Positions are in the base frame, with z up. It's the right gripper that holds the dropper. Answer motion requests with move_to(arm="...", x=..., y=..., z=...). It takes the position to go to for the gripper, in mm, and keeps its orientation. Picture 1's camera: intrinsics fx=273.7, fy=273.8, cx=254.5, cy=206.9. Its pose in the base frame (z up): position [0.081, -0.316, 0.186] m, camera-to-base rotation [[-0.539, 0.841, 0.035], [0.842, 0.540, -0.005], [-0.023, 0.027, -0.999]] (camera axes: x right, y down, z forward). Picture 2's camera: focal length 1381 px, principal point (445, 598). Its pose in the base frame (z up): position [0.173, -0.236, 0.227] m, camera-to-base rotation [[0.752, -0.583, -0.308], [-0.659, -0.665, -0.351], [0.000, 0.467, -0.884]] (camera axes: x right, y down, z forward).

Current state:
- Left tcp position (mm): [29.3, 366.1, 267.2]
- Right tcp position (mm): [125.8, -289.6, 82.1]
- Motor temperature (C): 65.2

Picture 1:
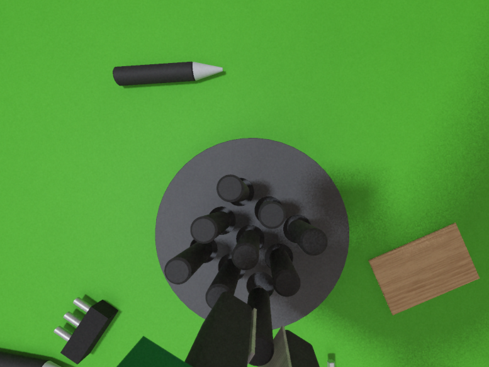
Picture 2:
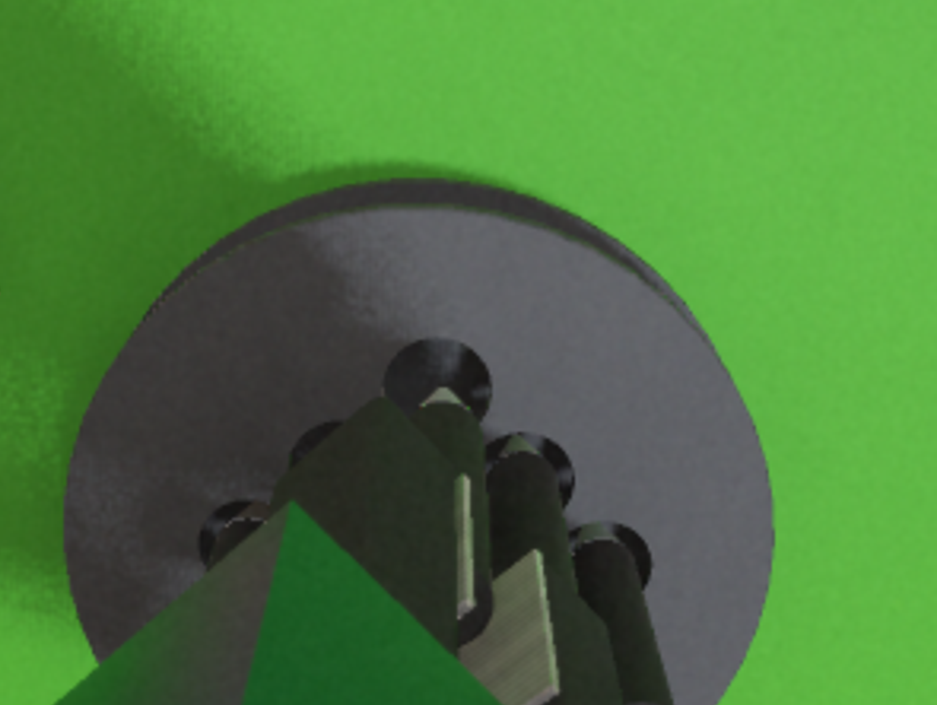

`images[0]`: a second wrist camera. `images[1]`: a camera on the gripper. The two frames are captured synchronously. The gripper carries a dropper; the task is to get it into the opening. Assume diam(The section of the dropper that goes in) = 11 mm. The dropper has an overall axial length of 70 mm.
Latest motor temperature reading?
65.2 C
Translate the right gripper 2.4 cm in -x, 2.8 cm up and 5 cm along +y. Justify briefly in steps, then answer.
Now at [125.8, -289.6, 82.1]
Move by [-24.0, 50.0, 28.0]
x: 125.8 - 24.0 = 101.8
y: -289.6 + 50.0 = -239.6
z: 82.1 + 28.0 = 110.1
Answer: move_to(arm="right", x=101.8, y=-239.6, z=110.1)
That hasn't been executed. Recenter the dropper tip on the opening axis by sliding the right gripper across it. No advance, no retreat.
move_to(arm="right", x=125.1, y=-289.0, z=82.1)
